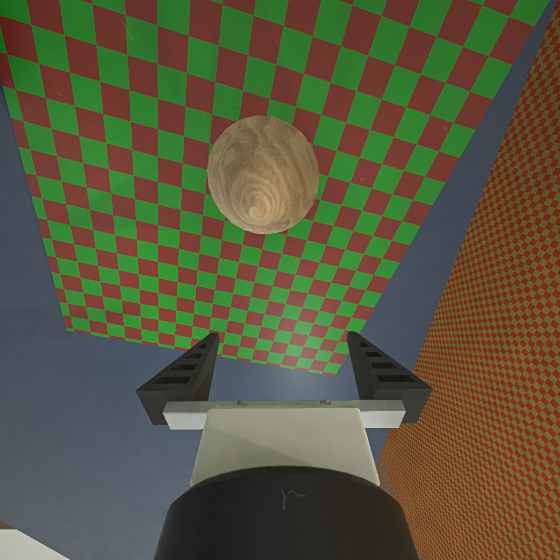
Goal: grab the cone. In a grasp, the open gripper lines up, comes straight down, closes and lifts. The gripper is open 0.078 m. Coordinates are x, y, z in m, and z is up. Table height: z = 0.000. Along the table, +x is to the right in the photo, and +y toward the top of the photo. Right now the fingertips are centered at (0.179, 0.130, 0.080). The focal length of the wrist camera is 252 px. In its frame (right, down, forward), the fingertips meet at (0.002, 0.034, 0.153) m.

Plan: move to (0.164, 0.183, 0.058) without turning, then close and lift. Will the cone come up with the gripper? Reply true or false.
false
